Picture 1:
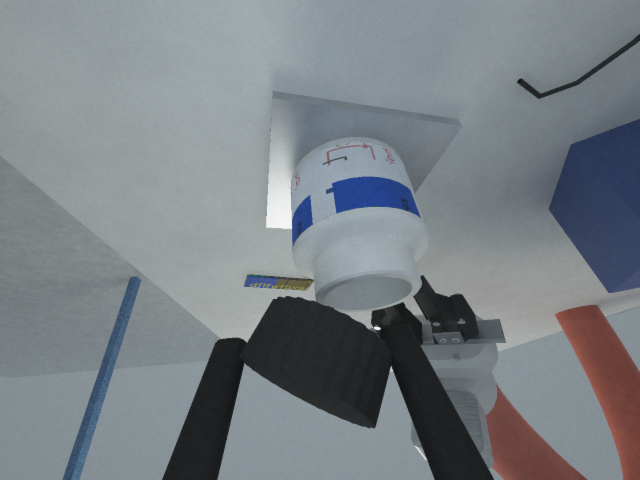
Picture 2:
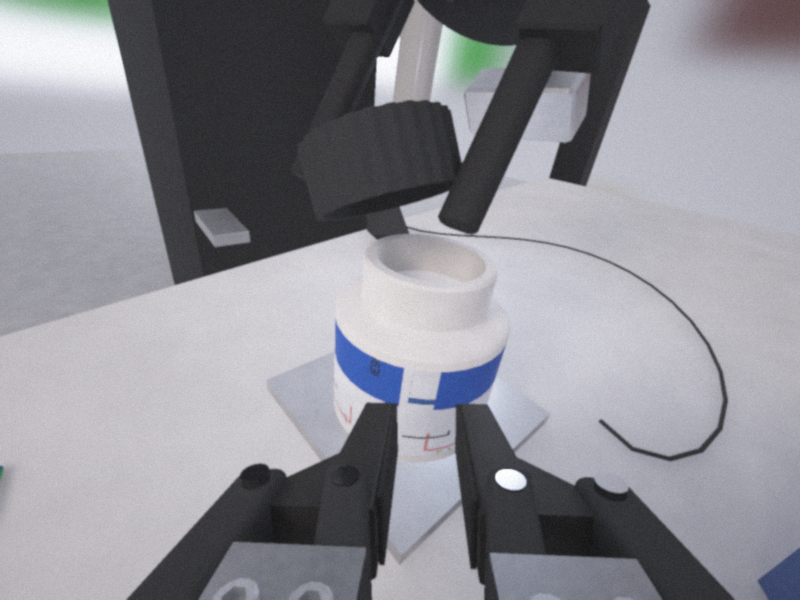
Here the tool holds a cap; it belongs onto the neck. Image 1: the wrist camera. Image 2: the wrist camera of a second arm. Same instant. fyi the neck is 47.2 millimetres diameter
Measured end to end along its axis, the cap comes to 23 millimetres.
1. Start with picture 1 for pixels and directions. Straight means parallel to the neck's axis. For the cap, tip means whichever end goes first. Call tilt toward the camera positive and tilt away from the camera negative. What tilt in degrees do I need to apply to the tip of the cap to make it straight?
+9.6°
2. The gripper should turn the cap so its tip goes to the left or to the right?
So the tip goes to the left.
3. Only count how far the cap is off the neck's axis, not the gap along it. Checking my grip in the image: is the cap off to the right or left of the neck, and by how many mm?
Left, 19.5 mm
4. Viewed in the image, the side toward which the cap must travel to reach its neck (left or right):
Right
